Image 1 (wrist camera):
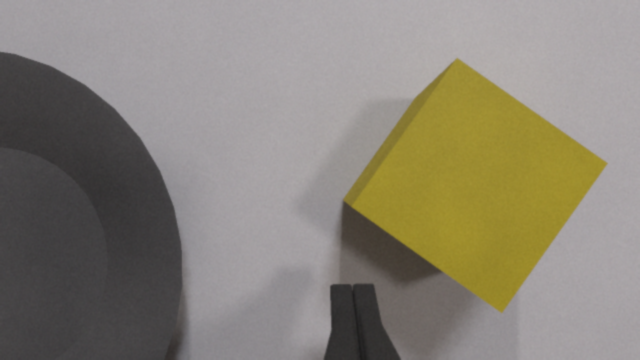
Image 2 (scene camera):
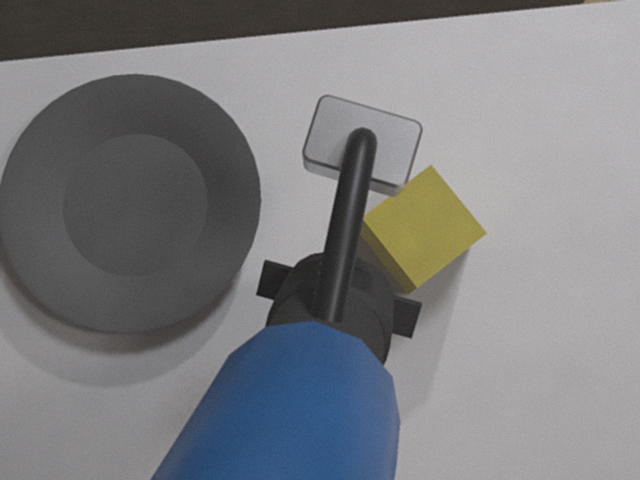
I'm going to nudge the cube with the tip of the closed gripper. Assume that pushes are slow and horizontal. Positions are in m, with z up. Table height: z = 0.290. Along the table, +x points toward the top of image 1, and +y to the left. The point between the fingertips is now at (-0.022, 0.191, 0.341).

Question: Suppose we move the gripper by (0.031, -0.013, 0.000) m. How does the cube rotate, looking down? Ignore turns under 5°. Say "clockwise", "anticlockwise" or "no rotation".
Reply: clockwise

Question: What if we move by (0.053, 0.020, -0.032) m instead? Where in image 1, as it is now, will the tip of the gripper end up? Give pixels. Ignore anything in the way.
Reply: (297, 140)

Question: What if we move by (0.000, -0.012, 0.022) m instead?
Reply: (402, 317)

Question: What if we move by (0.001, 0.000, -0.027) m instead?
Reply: (347, 272)

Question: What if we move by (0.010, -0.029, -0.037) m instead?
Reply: (416, 245)
